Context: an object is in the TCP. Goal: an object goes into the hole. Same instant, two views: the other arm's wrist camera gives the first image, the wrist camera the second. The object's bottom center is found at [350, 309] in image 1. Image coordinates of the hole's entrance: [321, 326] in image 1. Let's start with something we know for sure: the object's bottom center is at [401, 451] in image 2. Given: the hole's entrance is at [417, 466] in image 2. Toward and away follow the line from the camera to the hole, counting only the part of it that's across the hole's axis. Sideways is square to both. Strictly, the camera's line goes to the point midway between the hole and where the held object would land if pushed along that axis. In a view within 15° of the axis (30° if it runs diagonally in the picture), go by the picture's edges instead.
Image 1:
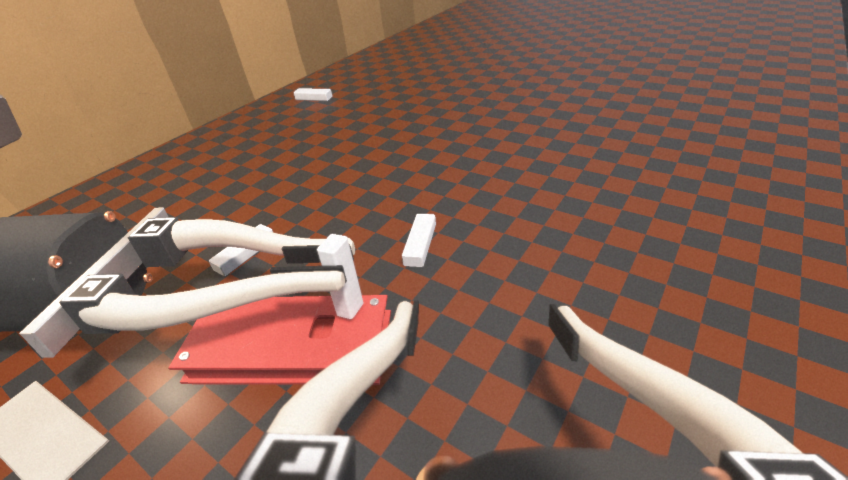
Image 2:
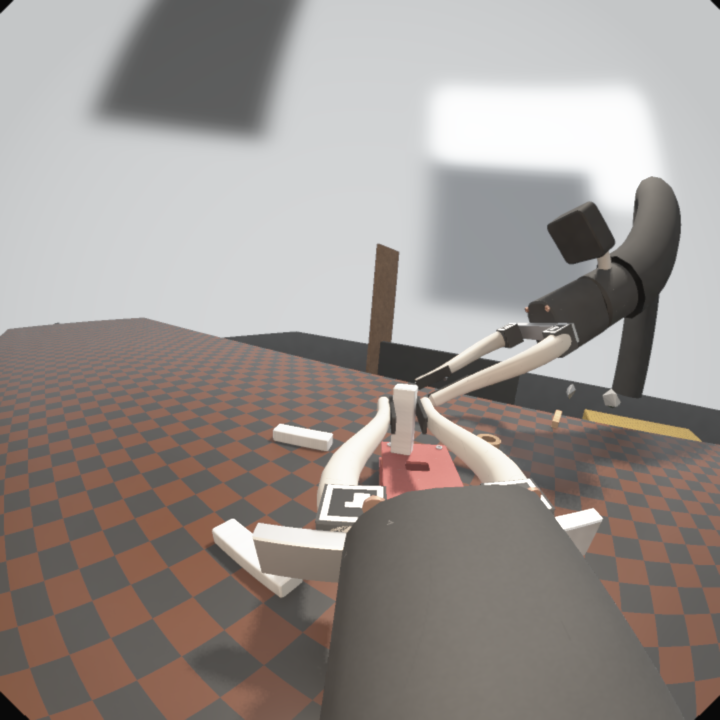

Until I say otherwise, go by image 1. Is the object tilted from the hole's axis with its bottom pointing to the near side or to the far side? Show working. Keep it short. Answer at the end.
If it were straight, the object would be seen about 44° from end-on
It's seen about 47° from end-on
Its top leans 47 - 44 = 3° to the far side, so its bottom points to the near side
=> near side
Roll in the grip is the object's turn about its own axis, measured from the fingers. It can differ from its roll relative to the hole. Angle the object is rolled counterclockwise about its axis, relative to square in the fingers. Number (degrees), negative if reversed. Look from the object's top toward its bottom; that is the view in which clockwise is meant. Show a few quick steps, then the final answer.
Across its bottom, its midline runs from [343, 307] to [357, 311]
Square in the fingers, that would run from [342, 309] to [358, 309]
So it's rolled about 18° clockwise
=> -18
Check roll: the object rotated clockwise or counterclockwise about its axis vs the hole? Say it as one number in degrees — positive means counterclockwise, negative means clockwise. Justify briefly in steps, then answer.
Across its bottom, its midline runs from [343, 307] to [357, 311]
Matched to the hole, that would run from [342, 309] to [358, 309]
So it's rolled about 18° clockwise
=> -18
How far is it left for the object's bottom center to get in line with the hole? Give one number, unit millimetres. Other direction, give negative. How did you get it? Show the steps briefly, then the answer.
Bottom at [350, 309], hole at [321, 326]
Gap along the axis ≈ 2.3 mm
Pushed straight in, it lands at [351, 312]
Its miss has a component of 32.5 px right
Scale that way ≈ 2.17 px/mm
Offset = 32.5 / 2.17 = 15.0 mm
=> 15.0
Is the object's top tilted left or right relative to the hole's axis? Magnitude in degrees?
1° right
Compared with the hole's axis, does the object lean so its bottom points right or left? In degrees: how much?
1° left
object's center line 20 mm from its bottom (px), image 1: [341, 277]
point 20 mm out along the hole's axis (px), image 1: [310, 297]
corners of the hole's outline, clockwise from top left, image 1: [314, 315], [336, 314], [329, 338], [307, 338]
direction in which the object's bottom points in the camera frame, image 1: [0.10, 0.81, 0.58]
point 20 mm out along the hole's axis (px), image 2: [422, 434]
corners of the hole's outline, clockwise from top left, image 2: [404, 460], [427, 462], [430, 471], [406, 470]
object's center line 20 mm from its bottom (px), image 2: [403, 420]
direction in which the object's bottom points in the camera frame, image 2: [-0.02, 0.98, 0.18]
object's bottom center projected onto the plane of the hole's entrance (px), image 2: [401, 454]
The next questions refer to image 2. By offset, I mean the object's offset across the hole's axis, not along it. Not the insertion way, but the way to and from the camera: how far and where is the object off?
11.0 mm too far from the camera
